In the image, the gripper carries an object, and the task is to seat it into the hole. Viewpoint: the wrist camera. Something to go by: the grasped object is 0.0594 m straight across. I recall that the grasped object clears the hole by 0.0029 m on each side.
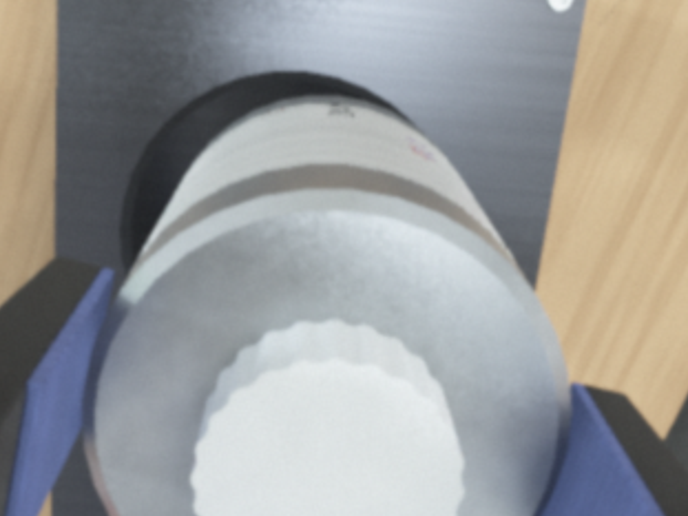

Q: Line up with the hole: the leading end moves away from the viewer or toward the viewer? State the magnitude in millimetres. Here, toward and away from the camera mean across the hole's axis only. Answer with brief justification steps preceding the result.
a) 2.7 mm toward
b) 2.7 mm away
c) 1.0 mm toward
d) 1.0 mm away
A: Leading end at x=321, y=247, hole at x=290, y=243
Gap along the axis ≈ 9.3 mm
Pushed straight in, it lands at x=319, y=235
Its miss has a component of 4.8 px toward the viewer
Scale that way ≈ 4.73 px/mm
Offset = 4.8 / 4.73 = 1.0 mm
Answer: d
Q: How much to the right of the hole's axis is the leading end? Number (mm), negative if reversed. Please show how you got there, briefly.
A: Leading end at x=321, y=247, hole at x=290, y=243
Gap along the axis ≈ 9.3 mm
Pushed straight in, it lands at x=319, y=235
Its miss has a component of 30.4 px to the right
Scale that way ≈ 4.89 px/mm
Offset = 30.4 / 4.89 = 6.2 mm
Answer: 6.2
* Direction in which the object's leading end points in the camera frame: [0.00, -0.33, 0.94]
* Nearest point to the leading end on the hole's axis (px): x=290, y=256
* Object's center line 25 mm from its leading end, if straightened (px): x=327, y=287
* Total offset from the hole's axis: 6.3 mm
